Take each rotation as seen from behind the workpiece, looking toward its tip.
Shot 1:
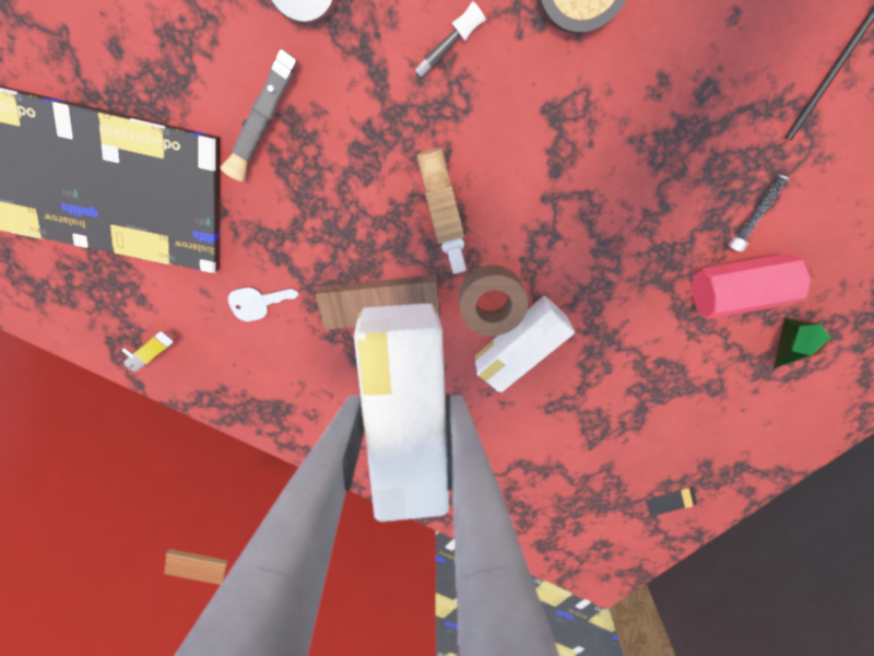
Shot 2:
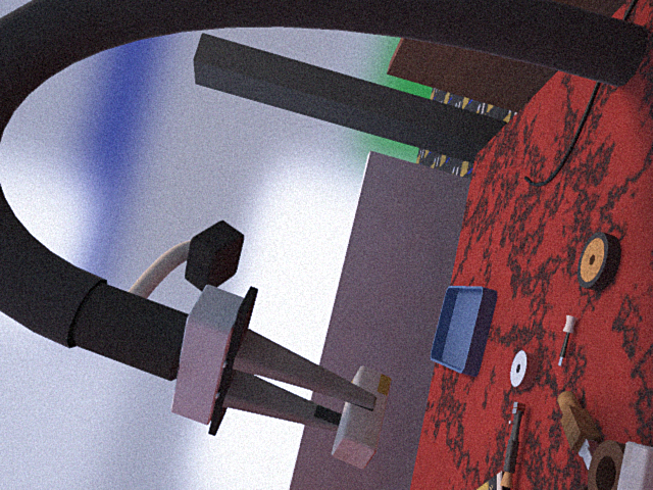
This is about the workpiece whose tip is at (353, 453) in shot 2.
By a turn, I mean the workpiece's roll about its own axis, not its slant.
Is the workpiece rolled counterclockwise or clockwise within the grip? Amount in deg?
5° counterclockwise

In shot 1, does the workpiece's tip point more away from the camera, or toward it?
Away
